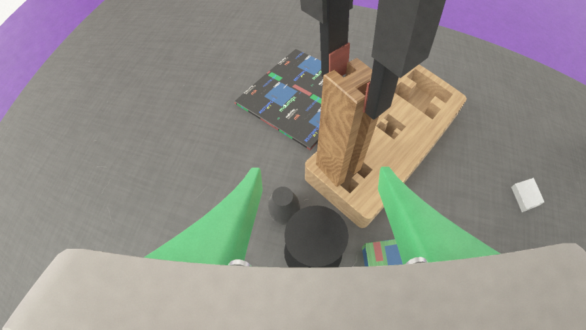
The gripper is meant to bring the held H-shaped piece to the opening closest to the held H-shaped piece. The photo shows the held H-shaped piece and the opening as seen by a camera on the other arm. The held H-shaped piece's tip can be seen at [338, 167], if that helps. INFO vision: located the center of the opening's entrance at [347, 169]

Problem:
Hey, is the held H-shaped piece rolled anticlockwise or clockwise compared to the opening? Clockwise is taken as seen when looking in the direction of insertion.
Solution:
Clockwise

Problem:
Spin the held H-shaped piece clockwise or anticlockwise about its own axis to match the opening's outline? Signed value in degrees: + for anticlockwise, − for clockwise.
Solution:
8

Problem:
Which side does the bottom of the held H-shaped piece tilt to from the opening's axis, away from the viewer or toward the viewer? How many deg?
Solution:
0 deg
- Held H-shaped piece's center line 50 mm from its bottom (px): [345, 135]
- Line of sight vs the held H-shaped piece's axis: 30 deg
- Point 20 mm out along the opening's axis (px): [351, 158]
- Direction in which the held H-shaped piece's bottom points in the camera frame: [0.02, 0.49, 0.87]
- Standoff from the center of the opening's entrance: 0 mm
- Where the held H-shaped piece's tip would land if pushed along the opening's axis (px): [338, 167]
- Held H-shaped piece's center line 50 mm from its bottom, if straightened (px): [345, 135]
